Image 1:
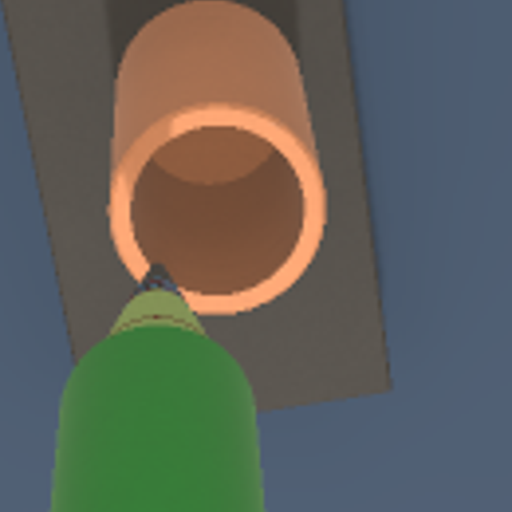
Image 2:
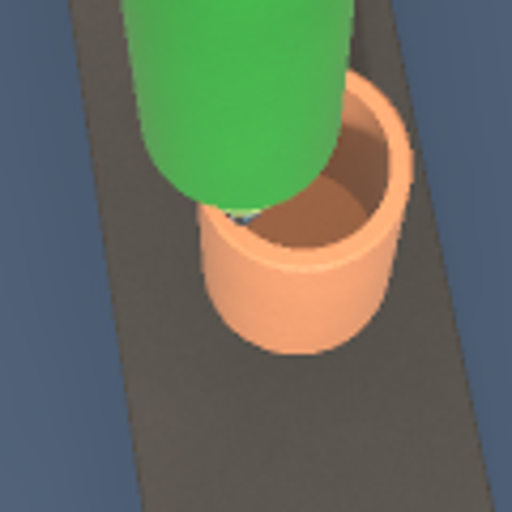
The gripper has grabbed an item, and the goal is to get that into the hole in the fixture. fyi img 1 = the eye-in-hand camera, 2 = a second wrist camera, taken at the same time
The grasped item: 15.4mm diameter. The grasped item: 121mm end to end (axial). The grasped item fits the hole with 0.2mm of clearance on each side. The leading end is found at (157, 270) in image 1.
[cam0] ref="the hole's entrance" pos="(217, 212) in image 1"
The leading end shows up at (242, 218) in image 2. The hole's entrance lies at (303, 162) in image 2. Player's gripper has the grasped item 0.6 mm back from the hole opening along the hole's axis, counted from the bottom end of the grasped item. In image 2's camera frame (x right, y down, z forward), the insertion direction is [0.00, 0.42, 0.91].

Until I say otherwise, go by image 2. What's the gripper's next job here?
Shift the item 5.4 mm right and 5.3 mm toward the top of the picture. Then guide it straight in.
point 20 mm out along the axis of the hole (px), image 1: (223, 288)
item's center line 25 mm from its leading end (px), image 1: (157, 373)
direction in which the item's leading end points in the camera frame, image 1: [0.00, -0.51, 0.86]
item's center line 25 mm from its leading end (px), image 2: (241, 143)
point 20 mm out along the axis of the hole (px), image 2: (307, 99)
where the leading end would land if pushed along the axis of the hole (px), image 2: (242, 220)
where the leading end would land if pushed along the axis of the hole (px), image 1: (157, 268)
